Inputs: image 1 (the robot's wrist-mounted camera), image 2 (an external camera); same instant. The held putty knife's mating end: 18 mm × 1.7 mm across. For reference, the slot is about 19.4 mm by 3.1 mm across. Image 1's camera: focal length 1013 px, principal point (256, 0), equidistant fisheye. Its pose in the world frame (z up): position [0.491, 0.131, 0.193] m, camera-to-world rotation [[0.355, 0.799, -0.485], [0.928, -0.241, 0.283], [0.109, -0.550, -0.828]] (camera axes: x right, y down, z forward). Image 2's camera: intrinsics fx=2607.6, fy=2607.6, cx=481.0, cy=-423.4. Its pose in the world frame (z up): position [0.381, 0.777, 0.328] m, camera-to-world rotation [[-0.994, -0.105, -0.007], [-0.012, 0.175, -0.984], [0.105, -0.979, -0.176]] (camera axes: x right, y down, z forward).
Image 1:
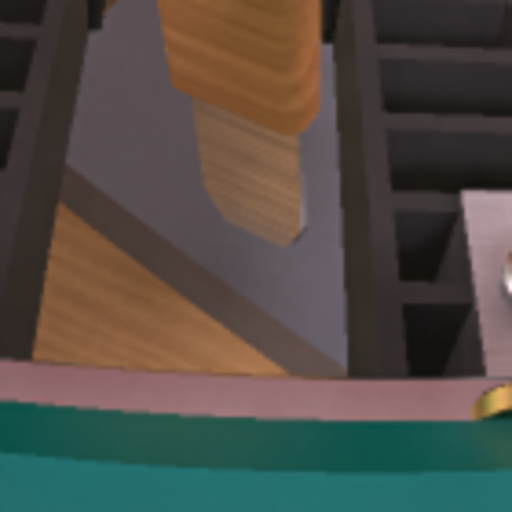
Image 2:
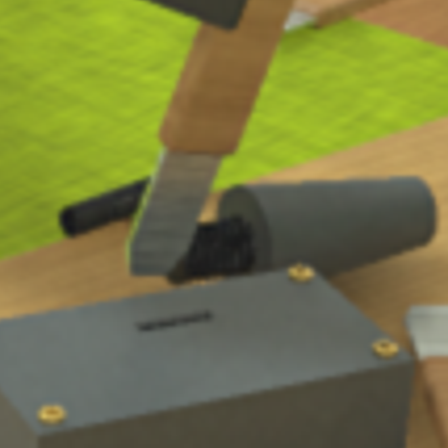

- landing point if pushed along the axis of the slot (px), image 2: (143, 309)
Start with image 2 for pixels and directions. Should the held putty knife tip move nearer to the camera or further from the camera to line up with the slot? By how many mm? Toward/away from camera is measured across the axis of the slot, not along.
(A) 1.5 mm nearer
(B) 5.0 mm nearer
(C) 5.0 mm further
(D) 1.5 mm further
B
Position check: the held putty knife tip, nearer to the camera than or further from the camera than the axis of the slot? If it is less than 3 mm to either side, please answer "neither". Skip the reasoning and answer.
further
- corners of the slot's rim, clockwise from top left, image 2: (137, 324), (207, 311), (213, 317), (142, 330)
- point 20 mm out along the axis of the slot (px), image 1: (268, 154)
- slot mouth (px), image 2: (175, 320)
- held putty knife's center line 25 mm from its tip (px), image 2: (181, 184)
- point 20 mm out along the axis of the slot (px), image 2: (182, 245)
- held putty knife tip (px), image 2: (146, 275)
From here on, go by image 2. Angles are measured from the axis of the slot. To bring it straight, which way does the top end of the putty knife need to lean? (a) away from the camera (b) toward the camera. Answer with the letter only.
b
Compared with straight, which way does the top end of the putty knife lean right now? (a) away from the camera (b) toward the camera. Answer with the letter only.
a
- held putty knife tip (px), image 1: (256, 232)
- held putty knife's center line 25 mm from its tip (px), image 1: (248, 141)
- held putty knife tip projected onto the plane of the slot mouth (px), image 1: (250, 251)
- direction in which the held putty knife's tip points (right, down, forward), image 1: [0.05, 0.72, 0.69]
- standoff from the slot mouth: 9.2 mm
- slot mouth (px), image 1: (255, 200)
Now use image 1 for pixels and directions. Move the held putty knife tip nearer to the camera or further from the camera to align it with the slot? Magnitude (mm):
9.5 mm further
